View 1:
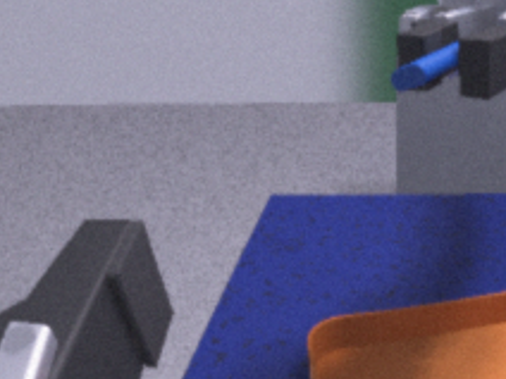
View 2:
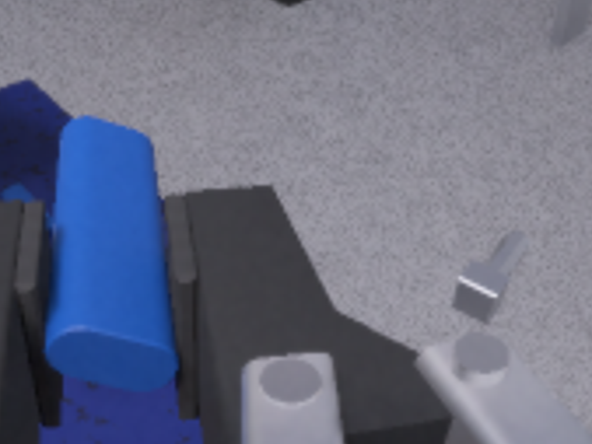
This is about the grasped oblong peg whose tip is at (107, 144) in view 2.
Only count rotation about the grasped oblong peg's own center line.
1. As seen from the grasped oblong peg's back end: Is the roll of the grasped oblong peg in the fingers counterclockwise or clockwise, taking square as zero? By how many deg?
Clockwise, 24°
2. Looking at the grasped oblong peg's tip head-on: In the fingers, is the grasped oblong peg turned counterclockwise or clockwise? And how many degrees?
Counterclockwise, 24°
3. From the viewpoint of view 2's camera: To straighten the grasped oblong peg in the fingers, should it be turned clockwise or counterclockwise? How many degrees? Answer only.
Counterclockwise, 24°
